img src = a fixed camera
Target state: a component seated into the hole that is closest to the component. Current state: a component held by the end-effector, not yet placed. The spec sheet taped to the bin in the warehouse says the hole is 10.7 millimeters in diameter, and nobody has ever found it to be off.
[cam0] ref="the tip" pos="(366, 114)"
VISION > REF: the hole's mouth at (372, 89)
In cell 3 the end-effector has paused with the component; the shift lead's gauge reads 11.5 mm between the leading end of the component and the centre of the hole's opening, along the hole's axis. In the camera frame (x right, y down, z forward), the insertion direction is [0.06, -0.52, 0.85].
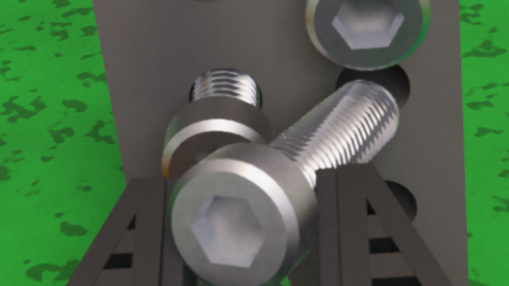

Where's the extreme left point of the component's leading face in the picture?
(332, 113)
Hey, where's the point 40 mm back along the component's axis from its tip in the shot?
(248, 213)
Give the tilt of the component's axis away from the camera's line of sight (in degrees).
25.0 deg
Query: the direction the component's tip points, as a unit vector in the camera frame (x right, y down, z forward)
[0.42, -0.26, 0.87]
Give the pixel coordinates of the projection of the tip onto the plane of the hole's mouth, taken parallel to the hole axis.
(363, 70)
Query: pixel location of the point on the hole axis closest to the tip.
(376, 132)
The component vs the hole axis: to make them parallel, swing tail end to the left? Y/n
No
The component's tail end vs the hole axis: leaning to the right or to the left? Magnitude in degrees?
Left, 19.7 deg
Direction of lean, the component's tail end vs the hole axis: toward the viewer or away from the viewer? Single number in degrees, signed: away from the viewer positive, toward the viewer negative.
-16.7
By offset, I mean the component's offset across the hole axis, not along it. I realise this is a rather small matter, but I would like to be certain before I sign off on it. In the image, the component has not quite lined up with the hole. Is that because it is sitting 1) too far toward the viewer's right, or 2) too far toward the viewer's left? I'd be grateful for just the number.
2
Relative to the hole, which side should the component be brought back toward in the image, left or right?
Right
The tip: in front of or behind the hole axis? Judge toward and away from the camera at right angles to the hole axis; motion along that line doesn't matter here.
In front
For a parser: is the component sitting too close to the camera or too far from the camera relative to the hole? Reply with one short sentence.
It is too close to the camera.
